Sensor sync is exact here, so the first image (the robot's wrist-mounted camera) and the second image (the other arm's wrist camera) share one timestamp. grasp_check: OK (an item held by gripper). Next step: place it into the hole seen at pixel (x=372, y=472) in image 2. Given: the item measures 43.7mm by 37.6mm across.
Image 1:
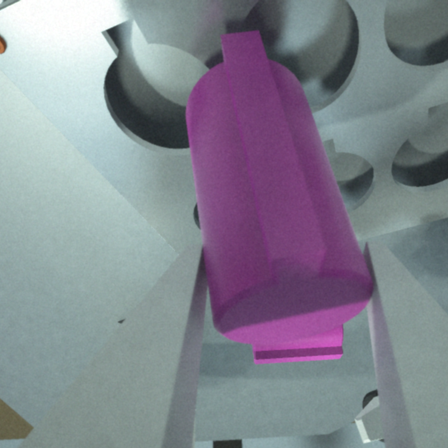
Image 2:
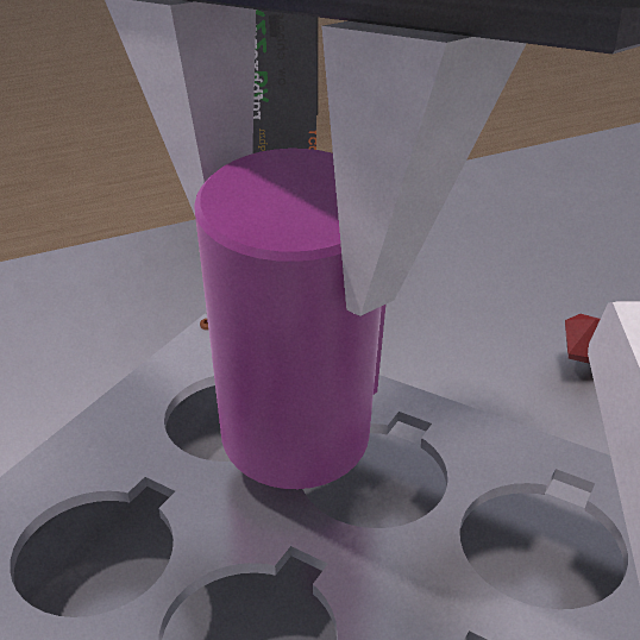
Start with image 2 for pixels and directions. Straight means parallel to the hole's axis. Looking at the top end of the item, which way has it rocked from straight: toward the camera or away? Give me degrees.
Toward the camera, 7.2°
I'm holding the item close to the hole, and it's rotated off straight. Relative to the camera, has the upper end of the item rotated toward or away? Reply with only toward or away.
toward
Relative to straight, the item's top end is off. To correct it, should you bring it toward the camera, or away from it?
away
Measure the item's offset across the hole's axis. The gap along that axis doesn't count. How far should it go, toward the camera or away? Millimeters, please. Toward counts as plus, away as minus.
+4.4 mm
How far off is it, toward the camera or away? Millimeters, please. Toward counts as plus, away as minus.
-4.4 mm
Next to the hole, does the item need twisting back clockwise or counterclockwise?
counterclockwise
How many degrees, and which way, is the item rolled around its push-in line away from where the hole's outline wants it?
16.1° clockwise.
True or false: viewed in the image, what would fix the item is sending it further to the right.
True
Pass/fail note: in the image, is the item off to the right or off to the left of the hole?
Off to the left
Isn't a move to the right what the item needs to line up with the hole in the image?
Yes
